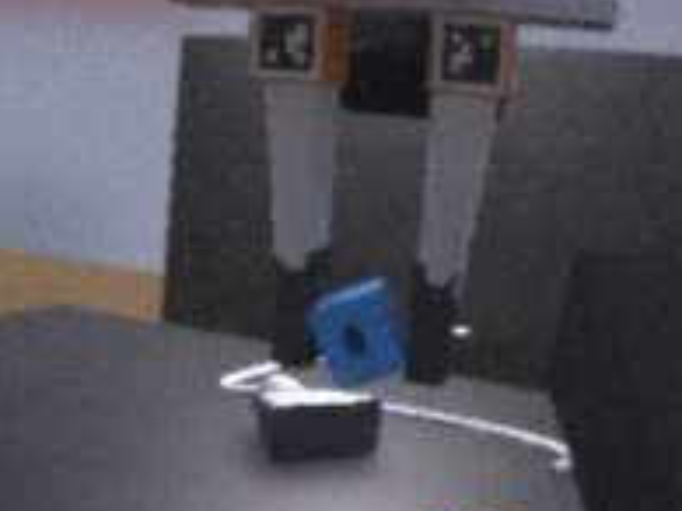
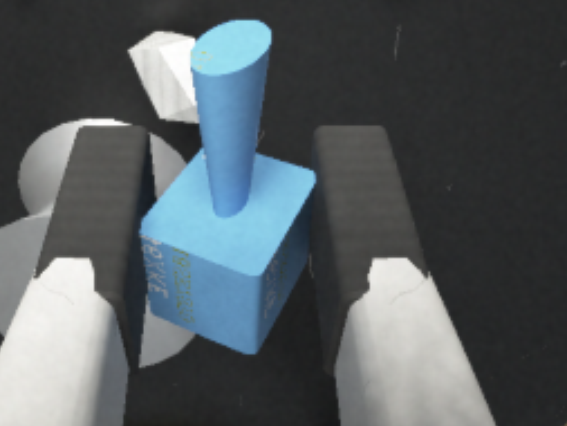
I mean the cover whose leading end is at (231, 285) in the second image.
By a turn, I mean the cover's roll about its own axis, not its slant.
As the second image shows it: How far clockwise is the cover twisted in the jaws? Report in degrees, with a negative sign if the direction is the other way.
26

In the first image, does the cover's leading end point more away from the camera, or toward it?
toward

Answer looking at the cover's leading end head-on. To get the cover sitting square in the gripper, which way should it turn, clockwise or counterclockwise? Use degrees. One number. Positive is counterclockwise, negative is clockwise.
-26

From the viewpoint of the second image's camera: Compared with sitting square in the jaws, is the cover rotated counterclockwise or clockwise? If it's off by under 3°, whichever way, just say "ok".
clockwise
